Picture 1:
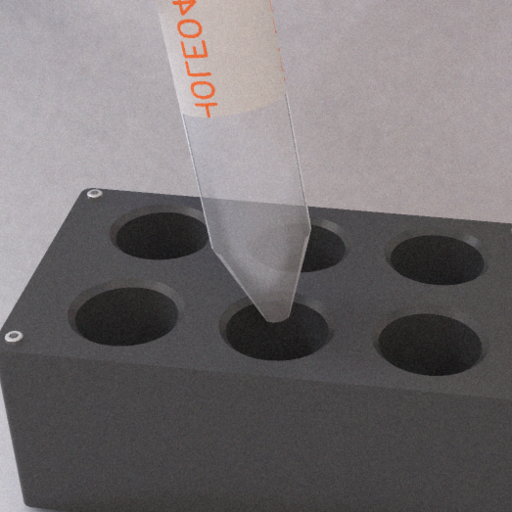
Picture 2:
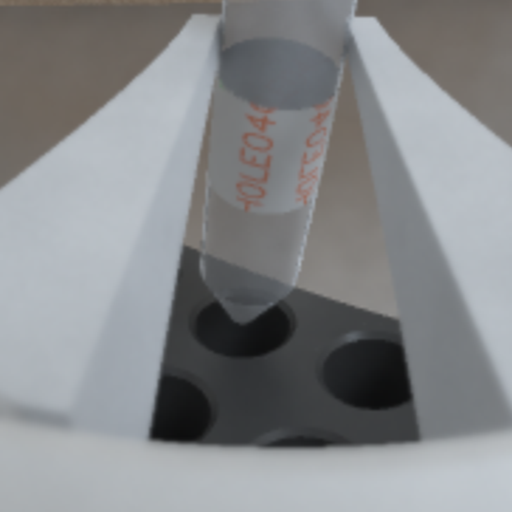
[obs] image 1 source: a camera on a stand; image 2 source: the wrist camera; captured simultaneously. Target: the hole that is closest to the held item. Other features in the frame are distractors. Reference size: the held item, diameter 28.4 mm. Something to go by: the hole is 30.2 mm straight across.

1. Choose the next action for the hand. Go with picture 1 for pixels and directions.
Swing the held item's upper end 10° right and 10° to the near side, pivoting on its tip. Then guide it straight in.
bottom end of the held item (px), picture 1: (277, 316)
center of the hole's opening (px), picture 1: (277, 324)
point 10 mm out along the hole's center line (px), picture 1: (277, 296)
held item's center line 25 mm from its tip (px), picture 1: (261, 237)
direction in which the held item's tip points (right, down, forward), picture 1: [0.15, 0.87, 0.48]
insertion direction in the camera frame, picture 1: [-0.03, 0.79, 0.61]
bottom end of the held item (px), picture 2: (241, 314)
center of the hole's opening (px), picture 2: (242, 321)
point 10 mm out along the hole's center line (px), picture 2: (241, 298)
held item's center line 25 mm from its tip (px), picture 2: (249, 268)
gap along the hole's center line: 2.9 mm
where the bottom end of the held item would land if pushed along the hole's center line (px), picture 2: (242, 321)
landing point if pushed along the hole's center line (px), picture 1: (277, 324)
